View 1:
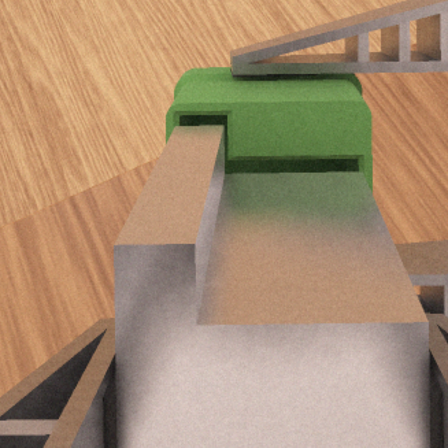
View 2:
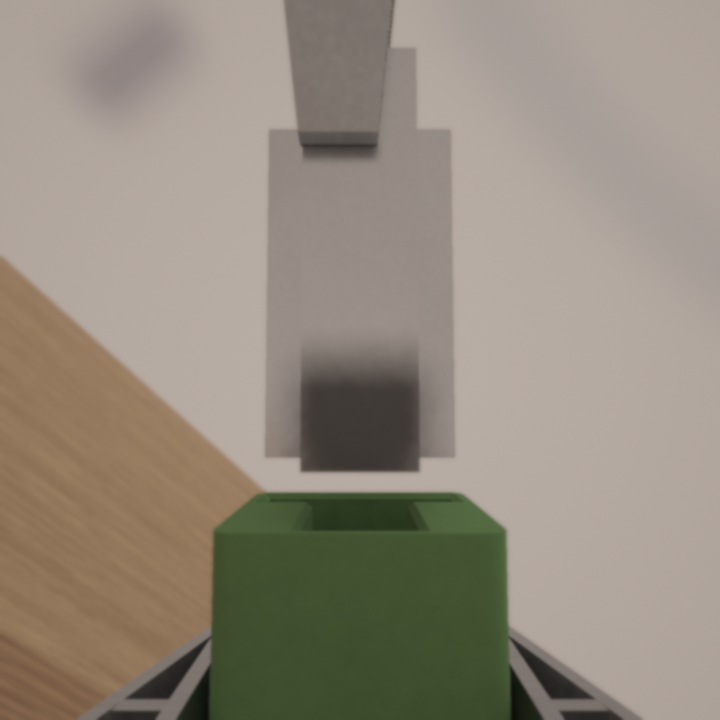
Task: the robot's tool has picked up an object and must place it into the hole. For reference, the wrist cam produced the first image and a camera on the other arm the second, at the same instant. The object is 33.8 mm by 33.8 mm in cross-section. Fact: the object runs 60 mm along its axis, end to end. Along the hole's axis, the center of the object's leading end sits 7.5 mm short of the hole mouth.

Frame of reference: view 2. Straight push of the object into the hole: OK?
Yes. It's lined up and straight, so push it straight in.

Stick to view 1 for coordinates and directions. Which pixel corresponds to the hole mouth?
(269, 204)

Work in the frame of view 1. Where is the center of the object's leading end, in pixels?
(270, 217)

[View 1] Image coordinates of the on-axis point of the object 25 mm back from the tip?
(270, 271)

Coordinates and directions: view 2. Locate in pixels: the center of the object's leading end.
(360, 461)

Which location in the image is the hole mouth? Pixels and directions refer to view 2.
(360, 508)

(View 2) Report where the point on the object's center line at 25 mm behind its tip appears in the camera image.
(360, 310)

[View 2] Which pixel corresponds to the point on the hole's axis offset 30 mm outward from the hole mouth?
(360, 324)

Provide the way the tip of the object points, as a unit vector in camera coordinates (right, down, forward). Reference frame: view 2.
[0.00, 1.00, -0.08]

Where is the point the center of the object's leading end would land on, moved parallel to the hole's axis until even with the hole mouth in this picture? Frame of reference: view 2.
(360, 508)

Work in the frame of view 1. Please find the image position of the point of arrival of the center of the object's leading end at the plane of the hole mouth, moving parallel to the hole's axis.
(269, 204)
